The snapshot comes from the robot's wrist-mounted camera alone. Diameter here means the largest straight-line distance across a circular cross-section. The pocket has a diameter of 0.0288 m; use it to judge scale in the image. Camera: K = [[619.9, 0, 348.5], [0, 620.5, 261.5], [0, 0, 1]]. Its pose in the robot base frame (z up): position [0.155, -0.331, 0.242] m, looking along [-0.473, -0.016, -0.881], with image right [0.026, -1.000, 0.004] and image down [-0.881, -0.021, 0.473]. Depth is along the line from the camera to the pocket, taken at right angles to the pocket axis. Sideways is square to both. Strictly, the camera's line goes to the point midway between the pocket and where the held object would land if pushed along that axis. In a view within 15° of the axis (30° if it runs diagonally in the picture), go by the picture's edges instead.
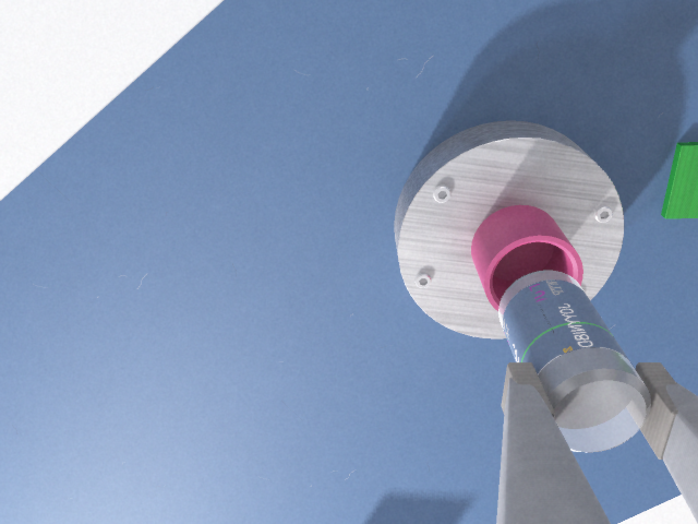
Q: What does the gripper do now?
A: Move the grasped container 2.0 mm right and 4.7 mm away from the camera. Then guide it straight in.
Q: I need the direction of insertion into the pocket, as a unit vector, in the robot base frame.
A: [0.00, 0.00, -1.00]
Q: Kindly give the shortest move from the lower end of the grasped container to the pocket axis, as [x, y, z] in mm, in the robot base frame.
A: [-2.9, -4.2, 0.0]
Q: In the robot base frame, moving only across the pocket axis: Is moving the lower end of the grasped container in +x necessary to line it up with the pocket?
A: No
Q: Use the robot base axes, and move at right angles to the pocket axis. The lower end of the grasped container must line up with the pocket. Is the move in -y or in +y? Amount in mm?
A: -y, 4.2 mm
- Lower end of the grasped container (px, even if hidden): (539, 304)
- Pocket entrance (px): (533, 279)
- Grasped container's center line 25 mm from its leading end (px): (563, 350)
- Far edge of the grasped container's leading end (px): (553, 329)
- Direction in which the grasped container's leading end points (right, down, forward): [0.00, -0.47, 0.88]
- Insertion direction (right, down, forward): [0.00, -0.47, 0.88]
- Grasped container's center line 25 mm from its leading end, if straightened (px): (563, 350)
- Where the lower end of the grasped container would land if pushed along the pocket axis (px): (523, 272)
